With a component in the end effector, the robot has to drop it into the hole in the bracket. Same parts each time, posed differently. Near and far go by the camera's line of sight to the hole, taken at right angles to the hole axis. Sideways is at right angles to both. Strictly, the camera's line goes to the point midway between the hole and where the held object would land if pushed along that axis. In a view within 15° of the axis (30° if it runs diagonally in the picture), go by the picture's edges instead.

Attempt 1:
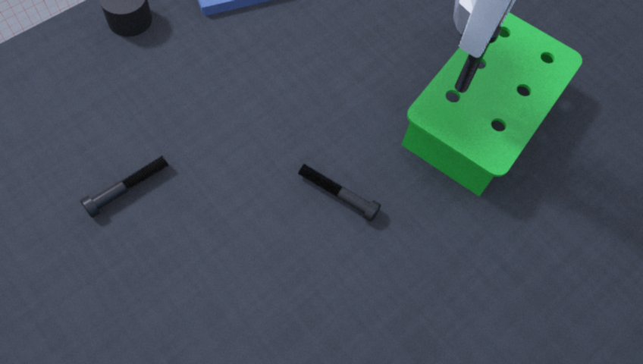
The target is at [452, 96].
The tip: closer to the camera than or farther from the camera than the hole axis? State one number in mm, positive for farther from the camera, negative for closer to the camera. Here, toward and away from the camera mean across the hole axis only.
-0.4

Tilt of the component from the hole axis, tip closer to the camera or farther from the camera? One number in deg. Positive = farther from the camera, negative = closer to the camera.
0

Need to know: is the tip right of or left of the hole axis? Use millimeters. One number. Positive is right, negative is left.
1.7

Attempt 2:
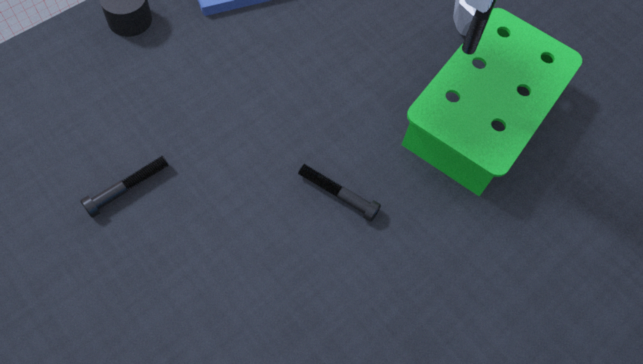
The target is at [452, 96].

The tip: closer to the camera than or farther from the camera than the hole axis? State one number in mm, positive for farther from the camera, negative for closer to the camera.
2.4

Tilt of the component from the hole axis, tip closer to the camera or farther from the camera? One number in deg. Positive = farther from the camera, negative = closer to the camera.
1

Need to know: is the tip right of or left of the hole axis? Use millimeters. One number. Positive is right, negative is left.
-2.2

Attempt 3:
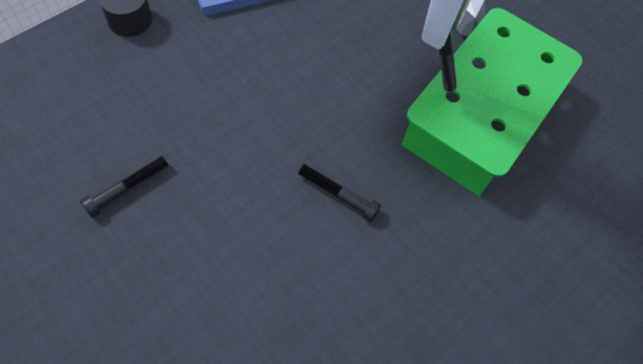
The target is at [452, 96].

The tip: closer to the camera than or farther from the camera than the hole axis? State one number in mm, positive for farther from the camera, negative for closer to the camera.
0.4

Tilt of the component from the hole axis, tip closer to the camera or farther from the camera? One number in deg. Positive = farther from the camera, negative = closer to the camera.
-3

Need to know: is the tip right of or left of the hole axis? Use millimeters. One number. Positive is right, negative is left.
-2.7

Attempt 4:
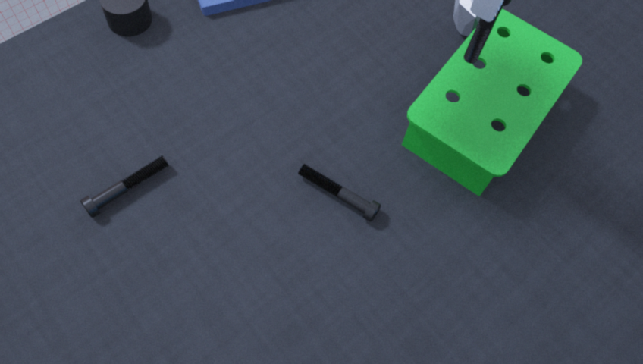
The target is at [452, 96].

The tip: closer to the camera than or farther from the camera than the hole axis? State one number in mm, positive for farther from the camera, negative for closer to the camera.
0.0

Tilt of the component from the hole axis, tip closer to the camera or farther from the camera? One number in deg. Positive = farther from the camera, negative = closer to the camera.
0

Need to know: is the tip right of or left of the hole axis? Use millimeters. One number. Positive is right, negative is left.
0.0

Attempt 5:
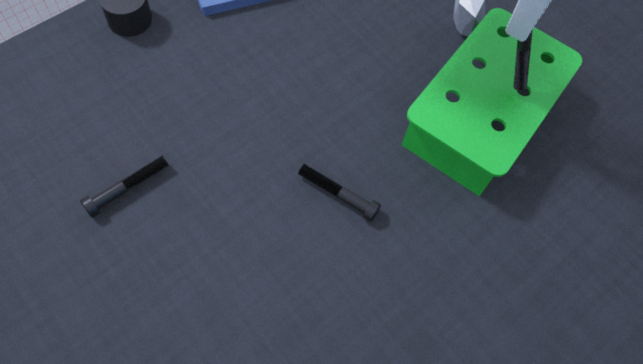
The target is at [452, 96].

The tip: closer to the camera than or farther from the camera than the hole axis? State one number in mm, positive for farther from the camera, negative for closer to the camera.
17.7

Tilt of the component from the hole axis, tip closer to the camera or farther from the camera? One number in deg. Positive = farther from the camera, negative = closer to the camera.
-10

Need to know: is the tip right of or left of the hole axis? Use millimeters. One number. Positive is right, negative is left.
24.5

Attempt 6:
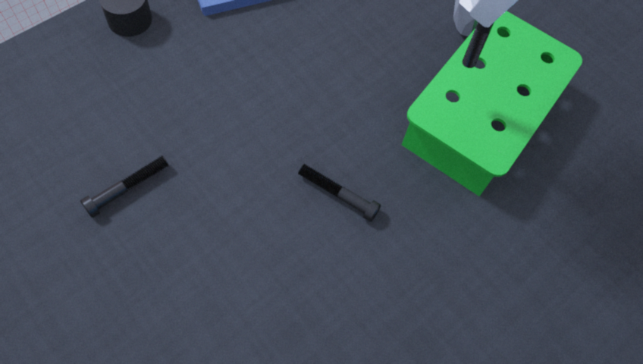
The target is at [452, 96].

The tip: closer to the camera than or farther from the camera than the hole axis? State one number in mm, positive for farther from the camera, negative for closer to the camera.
0.0

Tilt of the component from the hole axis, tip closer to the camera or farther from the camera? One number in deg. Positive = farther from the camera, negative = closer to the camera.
-1

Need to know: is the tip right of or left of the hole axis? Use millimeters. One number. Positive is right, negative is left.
0.3

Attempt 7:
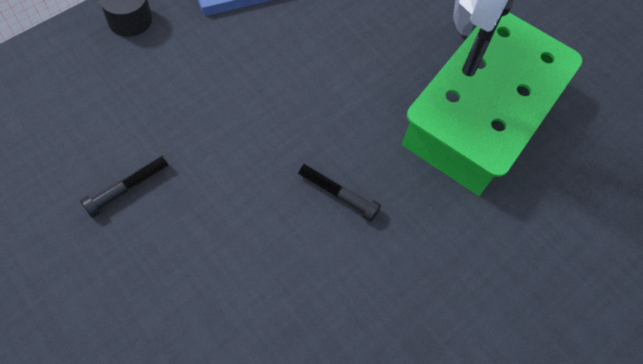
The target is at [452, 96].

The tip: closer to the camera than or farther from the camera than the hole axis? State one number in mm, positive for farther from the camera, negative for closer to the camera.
-0.4

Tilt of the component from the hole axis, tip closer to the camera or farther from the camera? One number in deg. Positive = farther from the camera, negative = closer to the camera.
-5

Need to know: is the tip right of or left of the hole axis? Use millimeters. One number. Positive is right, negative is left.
1.6

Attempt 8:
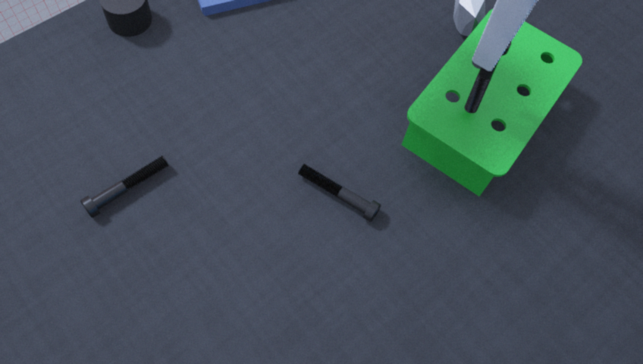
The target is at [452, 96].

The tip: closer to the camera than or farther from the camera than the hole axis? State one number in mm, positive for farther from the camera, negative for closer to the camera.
-4.2

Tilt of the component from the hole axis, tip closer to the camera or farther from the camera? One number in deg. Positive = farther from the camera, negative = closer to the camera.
-9

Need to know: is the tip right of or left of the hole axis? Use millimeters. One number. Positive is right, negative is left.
9.6
